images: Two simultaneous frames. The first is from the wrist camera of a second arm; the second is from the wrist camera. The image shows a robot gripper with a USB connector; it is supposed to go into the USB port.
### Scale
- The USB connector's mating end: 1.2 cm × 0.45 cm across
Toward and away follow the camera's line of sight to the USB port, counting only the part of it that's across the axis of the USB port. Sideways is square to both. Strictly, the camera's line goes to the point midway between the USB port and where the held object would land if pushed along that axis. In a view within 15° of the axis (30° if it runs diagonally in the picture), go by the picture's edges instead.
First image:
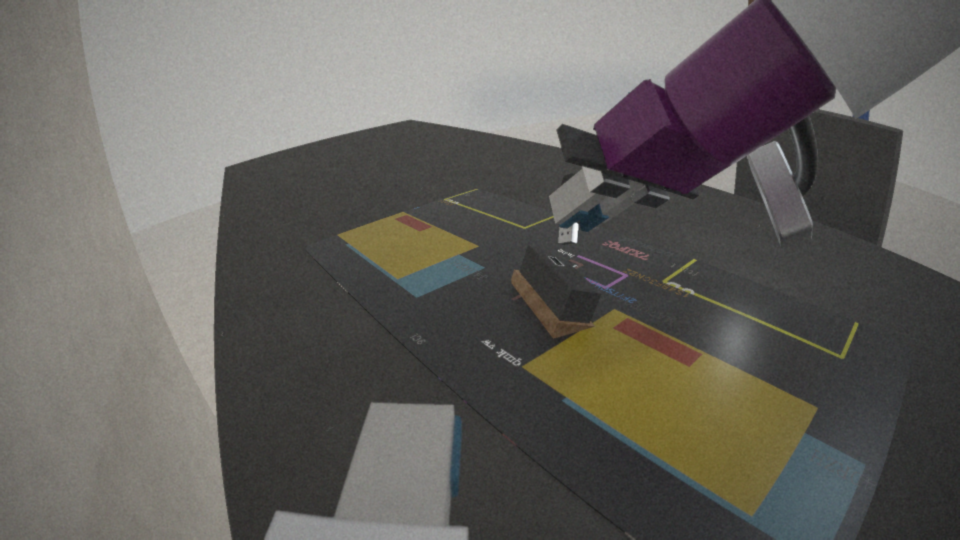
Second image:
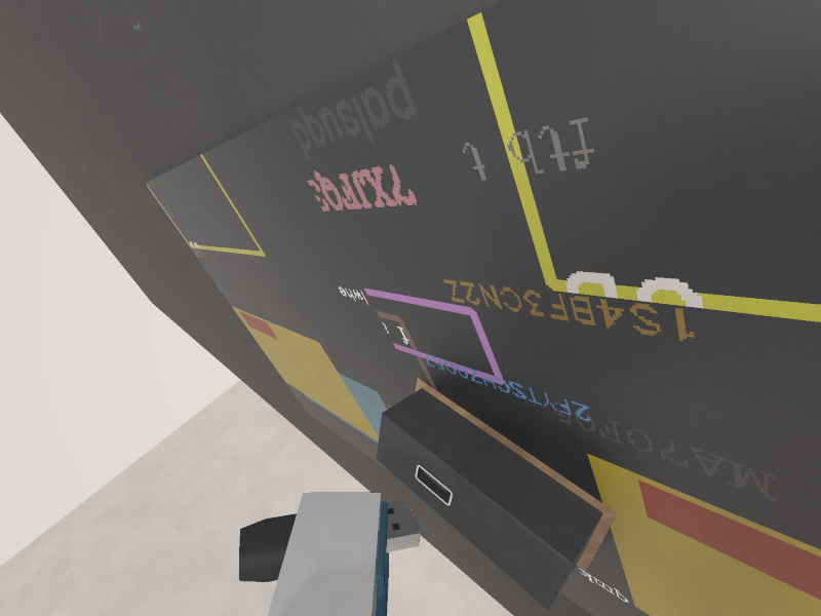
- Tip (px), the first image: (567, 243)
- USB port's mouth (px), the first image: (556, 261)
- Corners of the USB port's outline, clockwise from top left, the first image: (548, 256), (555, 257), (563, 265), (556, 264)
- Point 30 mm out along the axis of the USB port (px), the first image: (571, 216)
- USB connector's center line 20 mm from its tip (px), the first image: (569, 211)
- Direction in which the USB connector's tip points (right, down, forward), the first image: [-0.11, 0.99, -0.13]
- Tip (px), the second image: (412, 521)
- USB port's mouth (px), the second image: (433, 484)
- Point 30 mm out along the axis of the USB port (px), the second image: (356, 552)
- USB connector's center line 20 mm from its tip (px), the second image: (338, 535)
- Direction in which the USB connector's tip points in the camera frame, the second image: [0.95, -0.01, 0.32]
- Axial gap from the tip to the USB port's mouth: 0.0139 m
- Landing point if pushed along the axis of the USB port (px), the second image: (444, 492)
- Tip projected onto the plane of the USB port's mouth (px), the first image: (560, 264)
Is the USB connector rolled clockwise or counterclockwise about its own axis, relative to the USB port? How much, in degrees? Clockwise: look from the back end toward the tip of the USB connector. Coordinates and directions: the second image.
9.6° counterclockwise
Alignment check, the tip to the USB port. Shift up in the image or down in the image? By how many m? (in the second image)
0.0036 m up
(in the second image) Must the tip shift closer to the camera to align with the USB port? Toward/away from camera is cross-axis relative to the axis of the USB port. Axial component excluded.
No
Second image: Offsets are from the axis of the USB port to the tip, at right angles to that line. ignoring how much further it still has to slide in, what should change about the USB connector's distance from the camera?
make it farther
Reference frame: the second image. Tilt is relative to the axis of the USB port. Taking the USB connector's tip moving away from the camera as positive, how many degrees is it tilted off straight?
-10.8°
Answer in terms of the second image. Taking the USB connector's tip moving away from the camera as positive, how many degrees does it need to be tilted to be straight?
10.8°
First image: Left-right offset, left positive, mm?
-2.9 mm
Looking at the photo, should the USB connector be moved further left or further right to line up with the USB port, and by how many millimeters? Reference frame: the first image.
Further left, 2.9 mm
